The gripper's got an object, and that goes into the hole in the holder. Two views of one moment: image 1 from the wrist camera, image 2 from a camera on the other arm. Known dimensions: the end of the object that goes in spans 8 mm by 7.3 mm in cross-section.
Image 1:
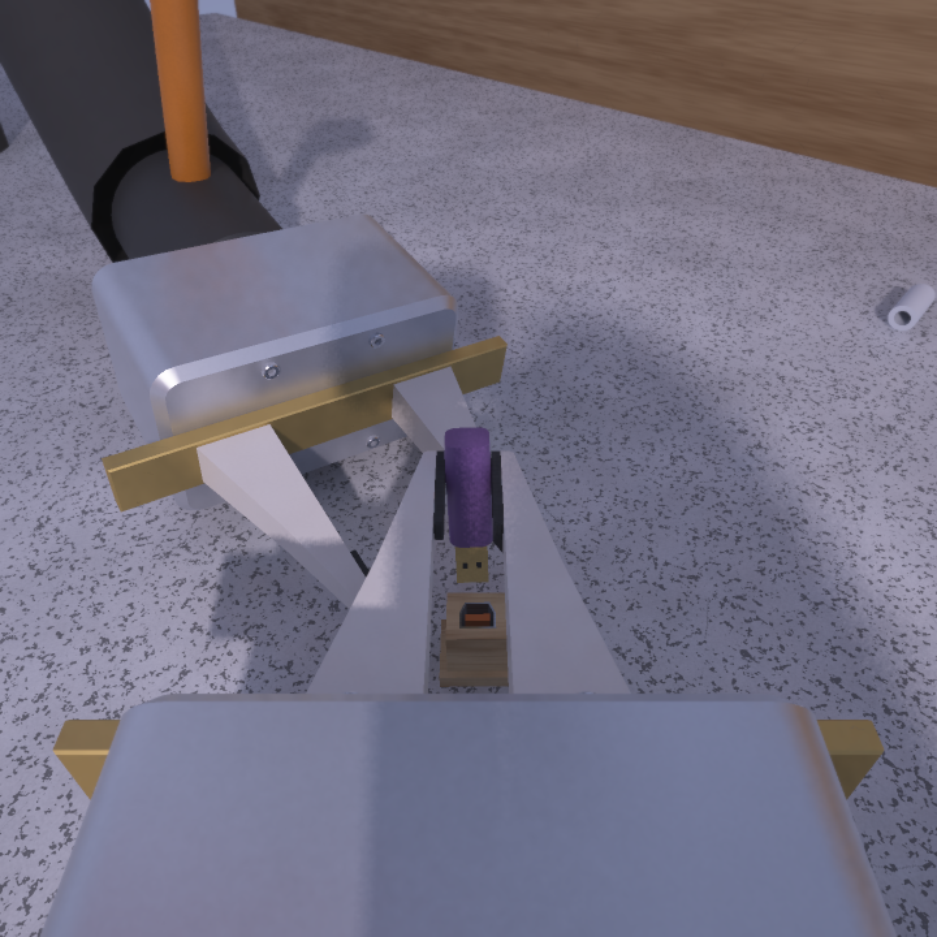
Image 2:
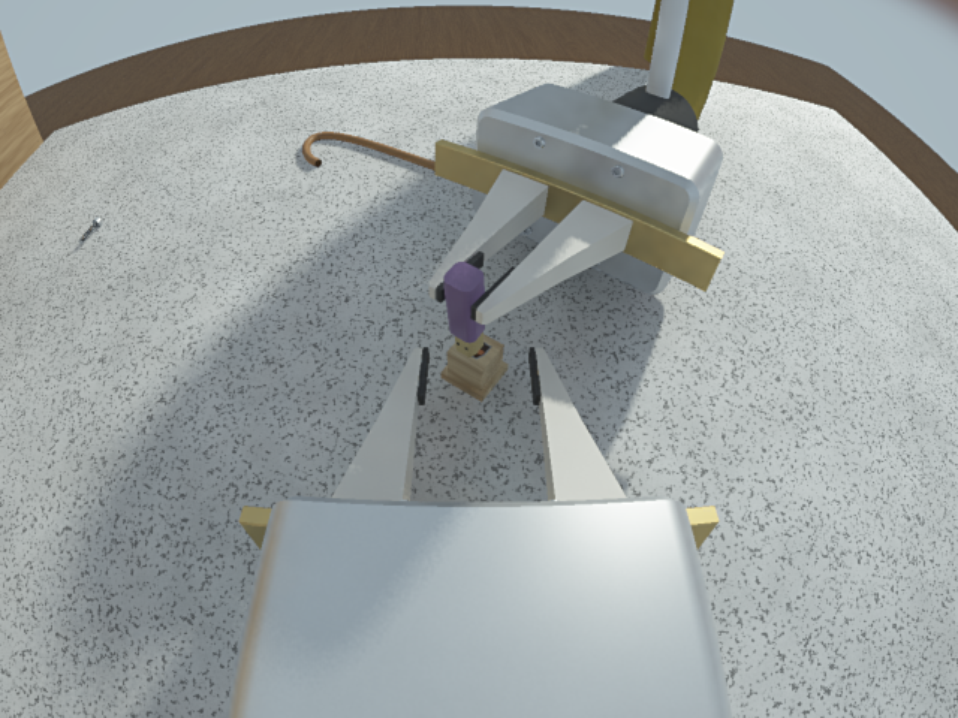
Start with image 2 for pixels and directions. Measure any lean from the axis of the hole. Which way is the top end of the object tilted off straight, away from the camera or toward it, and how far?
Toward the camera, 7 degrees
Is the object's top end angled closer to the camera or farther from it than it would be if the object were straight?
It's angled closer to the camera.
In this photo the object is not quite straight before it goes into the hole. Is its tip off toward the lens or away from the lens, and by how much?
Away from the lens, 7°
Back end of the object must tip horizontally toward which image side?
Right
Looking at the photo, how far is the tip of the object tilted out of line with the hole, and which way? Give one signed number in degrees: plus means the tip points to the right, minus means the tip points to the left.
3°
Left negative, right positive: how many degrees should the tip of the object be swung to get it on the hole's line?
-3°
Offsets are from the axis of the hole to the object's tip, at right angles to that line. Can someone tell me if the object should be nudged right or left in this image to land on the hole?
It should be nudged right.
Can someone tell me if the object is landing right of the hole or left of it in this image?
It's landing left of it.
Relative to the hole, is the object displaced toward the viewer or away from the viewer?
Toward the viewer
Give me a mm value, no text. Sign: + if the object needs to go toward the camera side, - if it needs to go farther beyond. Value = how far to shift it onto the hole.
-6.2
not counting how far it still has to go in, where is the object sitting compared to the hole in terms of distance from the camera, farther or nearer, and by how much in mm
nearer, 6.2 mm
